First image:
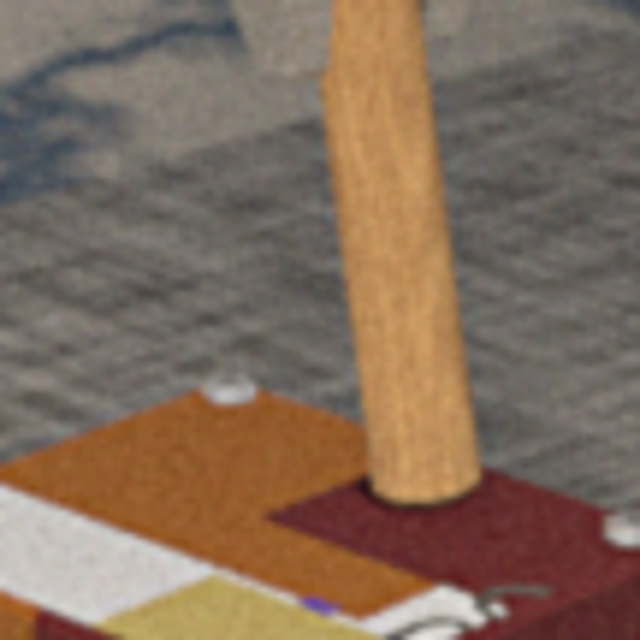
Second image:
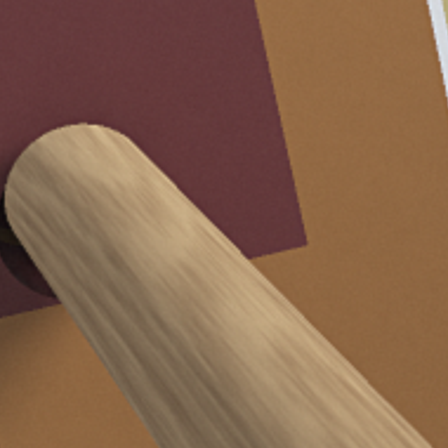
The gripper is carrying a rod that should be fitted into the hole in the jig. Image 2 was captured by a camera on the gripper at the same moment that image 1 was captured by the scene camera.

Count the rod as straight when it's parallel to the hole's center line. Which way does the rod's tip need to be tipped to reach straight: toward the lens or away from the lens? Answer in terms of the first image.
Away from the lens, by 5°.
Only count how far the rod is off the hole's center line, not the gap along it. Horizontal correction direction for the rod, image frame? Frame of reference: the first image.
left
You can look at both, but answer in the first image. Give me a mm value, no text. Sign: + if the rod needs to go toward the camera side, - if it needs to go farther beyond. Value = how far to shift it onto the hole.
-2.9
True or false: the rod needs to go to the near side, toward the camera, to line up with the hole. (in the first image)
False
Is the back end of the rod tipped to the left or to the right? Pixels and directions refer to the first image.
left
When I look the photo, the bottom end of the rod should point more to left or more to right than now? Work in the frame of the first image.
left
